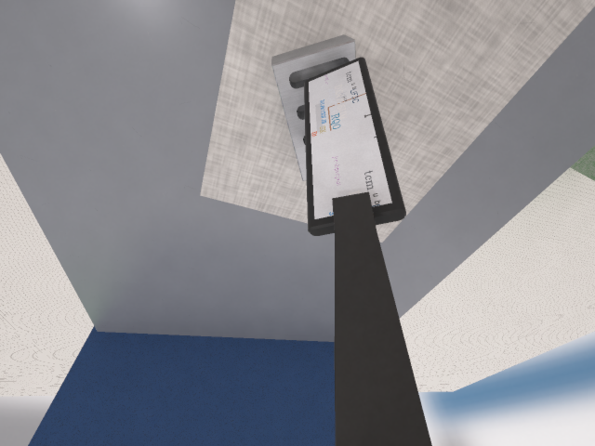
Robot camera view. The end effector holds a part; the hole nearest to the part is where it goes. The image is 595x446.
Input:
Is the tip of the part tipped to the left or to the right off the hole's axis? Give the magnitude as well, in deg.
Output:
Right, 4°
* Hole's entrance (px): (319, 73)
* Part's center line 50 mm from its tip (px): (339, 117)
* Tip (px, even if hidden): (333, 74)
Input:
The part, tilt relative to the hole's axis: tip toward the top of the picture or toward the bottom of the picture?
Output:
Up
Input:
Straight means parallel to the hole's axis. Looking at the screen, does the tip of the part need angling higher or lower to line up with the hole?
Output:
Lower
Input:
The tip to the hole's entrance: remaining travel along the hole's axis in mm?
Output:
Unclear from nearly end-on: roughly 13 to 37 mm. A side view would help.
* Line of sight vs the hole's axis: 14°
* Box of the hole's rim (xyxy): [289, 57, 350, 88]
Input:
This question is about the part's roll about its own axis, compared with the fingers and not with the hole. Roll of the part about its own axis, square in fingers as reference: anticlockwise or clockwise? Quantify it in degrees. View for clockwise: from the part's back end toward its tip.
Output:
Anticlockwise, 6°
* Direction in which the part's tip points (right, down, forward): [0.00, -0.87, 0.50]
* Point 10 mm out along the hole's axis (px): (321, 76)
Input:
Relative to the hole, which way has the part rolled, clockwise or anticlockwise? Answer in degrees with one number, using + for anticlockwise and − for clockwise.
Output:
+10
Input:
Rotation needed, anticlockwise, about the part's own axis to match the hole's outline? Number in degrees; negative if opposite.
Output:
-10
